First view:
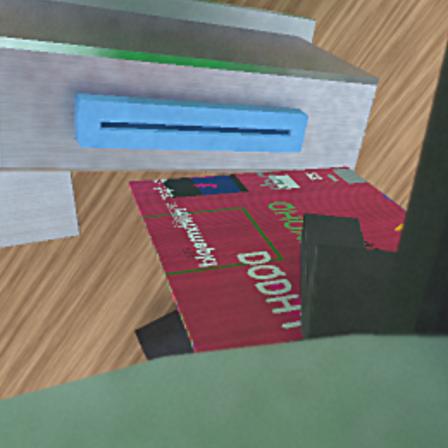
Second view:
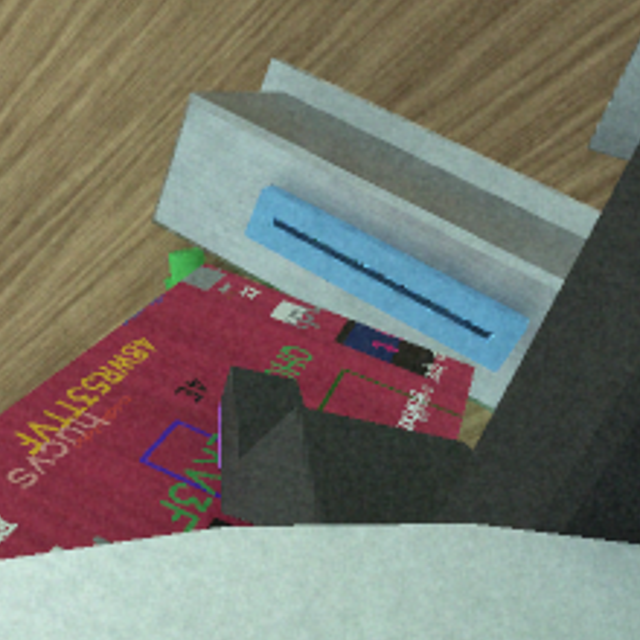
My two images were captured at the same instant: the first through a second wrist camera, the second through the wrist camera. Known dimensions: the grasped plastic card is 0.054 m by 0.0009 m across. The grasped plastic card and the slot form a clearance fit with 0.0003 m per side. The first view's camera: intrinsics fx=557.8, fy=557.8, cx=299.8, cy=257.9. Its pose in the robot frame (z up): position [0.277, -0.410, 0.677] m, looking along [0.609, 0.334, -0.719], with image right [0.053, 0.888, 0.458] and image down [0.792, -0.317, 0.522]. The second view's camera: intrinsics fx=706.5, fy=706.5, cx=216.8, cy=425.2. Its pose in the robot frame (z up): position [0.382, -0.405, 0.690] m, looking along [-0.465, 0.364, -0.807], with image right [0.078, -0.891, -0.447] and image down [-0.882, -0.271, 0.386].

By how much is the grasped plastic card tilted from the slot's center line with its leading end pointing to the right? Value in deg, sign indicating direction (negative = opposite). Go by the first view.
4
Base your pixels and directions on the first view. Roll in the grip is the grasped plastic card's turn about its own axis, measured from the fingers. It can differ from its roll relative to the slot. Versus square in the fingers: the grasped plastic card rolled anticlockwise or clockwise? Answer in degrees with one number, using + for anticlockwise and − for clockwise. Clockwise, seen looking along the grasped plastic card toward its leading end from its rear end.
0
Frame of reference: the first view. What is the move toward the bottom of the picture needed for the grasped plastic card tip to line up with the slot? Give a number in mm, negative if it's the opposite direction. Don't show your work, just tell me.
0.2
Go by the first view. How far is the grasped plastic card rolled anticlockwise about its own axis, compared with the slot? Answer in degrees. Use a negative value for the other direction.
6
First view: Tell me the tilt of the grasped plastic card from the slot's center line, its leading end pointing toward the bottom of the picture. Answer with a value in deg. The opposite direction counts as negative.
5
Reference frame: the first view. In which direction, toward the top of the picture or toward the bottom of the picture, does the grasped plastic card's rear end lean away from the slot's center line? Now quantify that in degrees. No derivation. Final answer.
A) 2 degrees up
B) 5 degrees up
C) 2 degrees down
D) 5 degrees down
B
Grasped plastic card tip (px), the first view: (245, 174)
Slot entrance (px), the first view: (203, 129)
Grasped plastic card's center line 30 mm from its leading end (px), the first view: (293, 229)
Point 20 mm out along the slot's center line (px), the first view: (230, 157)
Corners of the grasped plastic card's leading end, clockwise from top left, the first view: (134, 180), (341, 166), (341, 169), (135, 184)
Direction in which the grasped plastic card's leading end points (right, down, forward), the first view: [-0.39, -0.47, 0.79]
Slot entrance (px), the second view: (376, 277)
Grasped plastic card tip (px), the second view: (333, 314)
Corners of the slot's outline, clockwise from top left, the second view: (276, 220), (487, 332), (483, 338), (274, 226)
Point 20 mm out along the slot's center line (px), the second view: (350, 299)
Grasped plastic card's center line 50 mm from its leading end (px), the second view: (235, 450)
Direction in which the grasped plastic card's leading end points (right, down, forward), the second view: [0.39, -0.48, 0.79]
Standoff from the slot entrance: 30.7 mm
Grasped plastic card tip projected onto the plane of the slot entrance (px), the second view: (377, 278)
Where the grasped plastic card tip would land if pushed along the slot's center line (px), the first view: (202, 128)
